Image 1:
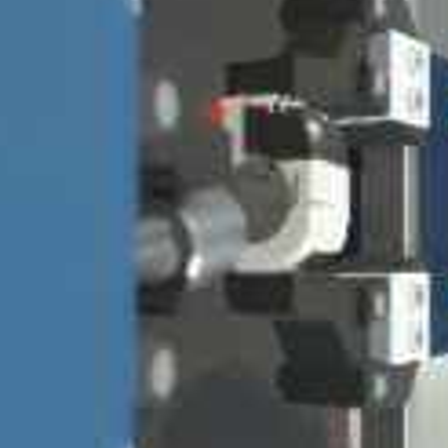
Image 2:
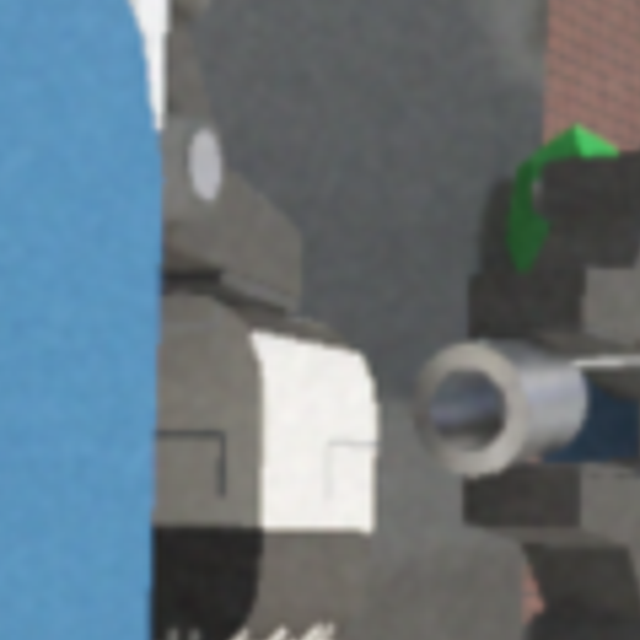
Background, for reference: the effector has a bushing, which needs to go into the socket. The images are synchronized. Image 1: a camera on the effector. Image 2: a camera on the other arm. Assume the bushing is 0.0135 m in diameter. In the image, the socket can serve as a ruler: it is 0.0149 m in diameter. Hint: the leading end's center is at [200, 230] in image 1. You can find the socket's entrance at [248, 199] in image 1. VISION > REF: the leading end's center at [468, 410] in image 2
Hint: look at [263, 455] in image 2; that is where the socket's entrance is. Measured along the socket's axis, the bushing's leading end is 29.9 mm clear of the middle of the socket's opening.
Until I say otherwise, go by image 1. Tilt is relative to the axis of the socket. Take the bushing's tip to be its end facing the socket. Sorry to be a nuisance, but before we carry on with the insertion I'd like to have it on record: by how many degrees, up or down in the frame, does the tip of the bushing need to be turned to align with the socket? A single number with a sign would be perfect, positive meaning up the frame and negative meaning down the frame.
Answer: -10°
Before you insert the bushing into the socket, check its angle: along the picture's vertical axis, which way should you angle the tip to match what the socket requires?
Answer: Down
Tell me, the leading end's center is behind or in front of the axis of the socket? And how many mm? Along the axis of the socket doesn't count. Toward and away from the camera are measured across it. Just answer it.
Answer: In front, 5.4 mm
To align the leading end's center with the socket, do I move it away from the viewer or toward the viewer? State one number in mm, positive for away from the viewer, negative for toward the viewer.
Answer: 5.4
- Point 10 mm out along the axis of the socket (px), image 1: [225, 195]
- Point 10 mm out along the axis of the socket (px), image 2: [325, 460]
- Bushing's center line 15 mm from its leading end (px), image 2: [528, 397]
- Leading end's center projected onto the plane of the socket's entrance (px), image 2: [308, 382]
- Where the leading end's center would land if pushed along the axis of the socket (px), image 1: [274, 237]
